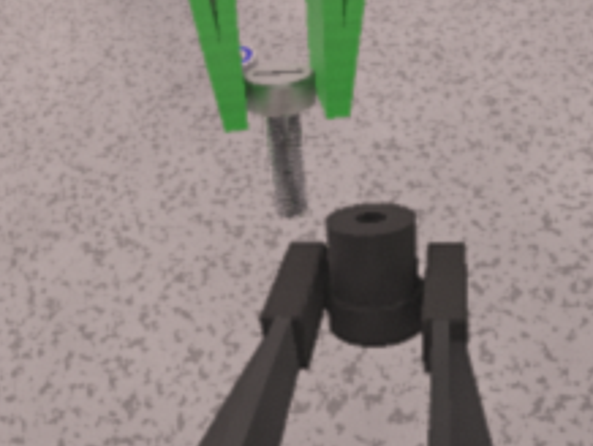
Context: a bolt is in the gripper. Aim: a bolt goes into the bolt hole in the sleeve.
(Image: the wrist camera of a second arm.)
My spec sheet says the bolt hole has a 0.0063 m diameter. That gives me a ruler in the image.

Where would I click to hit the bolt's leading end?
(291, 211)
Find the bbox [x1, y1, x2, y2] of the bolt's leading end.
[275, 202, 308, 220]
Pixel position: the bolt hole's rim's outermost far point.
(369, 212)
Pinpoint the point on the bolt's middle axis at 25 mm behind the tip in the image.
(278, 72)
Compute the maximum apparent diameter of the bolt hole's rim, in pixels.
32 px
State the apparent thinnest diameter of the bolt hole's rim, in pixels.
11 px
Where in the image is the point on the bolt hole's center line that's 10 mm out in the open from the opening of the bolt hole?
(367, 169)
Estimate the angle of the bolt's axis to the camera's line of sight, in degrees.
59°
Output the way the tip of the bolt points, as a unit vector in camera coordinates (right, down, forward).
[-0.02, 0.86, 0.51]
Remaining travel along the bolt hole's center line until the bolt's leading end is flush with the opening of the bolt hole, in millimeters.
8.1 mm
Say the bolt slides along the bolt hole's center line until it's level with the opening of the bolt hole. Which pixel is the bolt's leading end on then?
(296, 254)
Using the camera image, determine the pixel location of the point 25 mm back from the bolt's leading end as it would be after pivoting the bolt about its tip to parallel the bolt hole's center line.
(278, 65)
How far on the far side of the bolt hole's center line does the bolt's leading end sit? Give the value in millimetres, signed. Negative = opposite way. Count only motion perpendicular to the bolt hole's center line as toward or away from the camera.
-15.3
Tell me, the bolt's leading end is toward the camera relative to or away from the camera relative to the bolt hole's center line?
Toward
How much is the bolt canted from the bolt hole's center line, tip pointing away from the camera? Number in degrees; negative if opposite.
12
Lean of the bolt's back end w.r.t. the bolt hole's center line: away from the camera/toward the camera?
Toward
